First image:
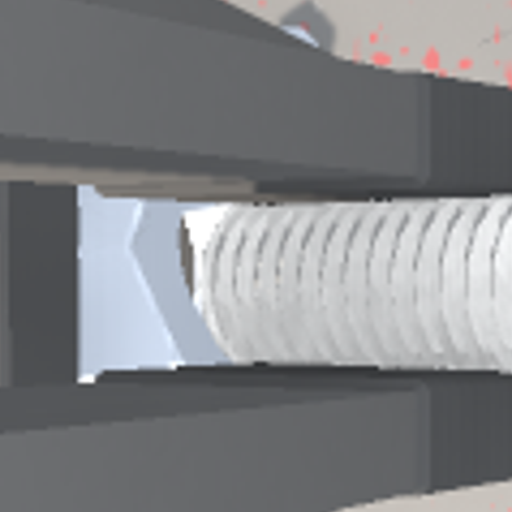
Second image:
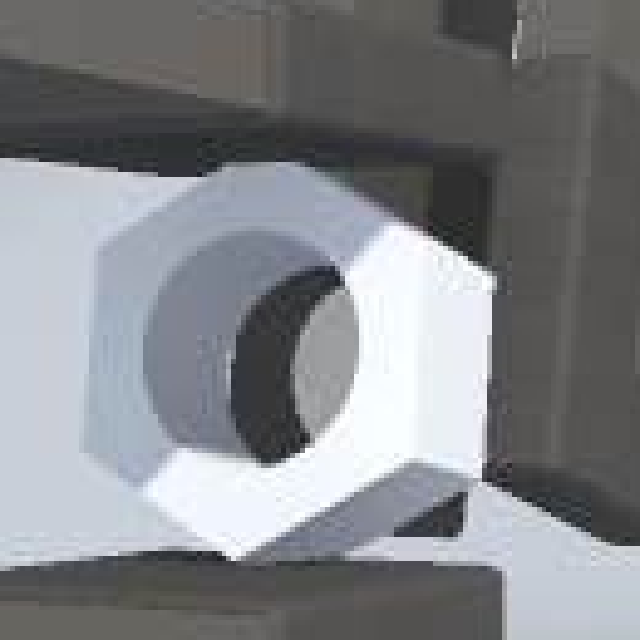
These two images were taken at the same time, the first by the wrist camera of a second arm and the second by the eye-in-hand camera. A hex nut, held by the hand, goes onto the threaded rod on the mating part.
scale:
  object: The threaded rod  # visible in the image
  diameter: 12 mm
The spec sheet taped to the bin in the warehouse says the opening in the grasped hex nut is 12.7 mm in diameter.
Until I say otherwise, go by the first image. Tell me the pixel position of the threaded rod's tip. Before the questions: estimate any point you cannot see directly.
(265, 283)

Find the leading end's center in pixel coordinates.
(246, 249)

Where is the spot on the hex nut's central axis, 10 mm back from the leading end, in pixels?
(134, 264)

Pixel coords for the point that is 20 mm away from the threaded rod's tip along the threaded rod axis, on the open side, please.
(76, 283)

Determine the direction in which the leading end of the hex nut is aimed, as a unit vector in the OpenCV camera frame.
[0.79, -0.09, -0.60]

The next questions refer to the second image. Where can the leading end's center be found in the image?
(328, 375)

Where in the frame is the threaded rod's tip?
(377, 376)

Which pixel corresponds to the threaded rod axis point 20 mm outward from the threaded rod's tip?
(182, 377)

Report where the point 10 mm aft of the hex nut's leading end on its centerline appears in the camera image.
(250, 349)

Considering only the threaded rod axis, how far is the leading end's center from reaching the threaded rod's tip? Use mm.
1.8 mm

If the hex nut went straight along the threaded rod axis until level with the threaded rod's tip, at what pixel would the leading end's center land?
(344, 375)

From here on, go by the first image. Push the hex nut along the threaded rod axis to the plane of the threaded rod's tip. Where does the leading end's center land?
(264, 249)

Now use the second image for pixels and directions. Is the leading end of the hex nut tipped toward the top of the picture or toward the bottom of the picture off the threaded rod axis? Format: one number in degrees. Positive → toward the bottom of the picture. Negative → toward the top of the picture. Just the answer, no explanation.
8

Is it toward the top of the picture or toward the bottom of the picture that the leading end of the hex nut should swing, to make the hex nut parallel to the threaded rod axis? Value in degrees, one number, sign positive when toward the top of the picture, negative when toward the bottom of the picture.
8

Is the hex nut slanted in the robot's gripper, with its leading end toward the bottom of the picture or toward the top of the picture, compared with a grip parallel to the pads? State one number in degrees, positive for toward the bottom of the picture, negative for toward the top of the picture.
8

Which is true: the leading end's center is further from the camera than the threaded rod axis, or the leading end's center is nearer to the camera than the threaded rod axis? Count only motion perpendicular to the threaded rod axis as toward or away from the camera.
further

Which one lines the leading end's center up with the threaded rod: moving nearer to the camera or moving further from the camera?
nearer

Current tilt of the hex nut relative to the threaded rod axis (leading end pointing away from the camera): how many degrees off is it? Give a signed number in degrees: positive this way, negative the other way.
5

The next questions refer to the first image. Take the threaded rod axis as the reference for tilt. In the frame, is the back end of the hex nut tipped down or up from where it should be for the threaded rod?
down

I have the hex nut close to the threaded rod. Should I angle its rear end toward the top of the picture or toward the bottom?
Top
